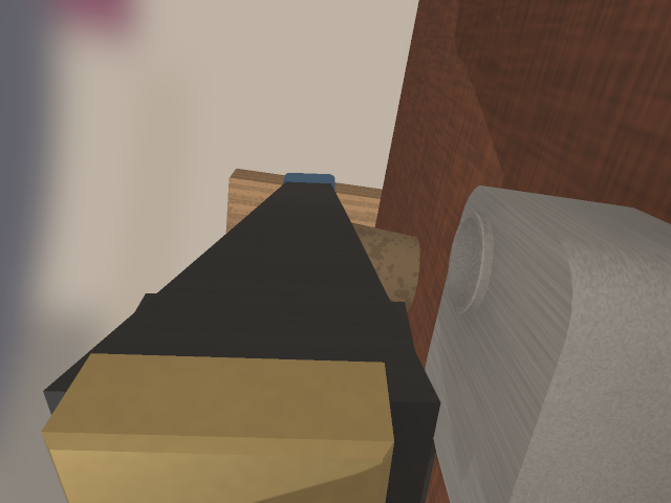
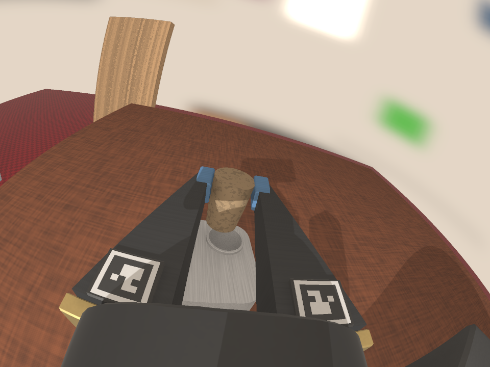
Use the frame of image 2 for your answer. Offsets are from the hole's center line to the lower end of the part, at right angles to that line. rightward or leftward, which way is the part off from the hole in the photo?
leftward
